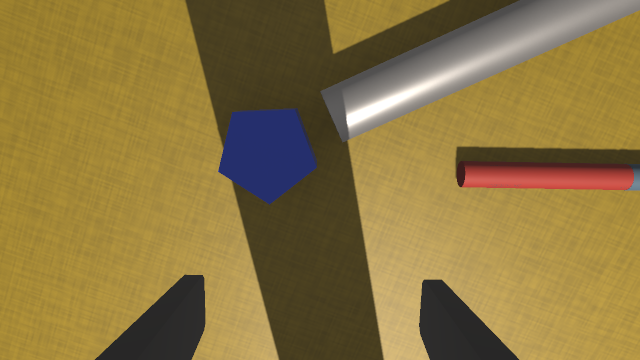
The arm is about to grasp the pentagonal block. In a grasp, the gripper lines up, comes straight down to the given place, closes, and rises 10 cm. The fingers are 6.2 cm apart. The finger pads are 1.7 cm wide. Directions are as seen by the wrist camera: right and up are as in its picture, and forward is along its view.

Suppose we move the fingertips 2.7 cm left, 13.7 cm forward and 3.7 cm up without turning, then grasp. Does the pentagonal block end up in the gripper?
Yes.

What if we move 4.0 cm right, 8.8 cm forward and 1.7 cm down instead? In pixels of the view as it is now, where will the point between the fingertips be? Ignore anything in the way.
[396, 285]

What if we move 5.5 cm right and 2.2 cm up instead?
[503, 225]
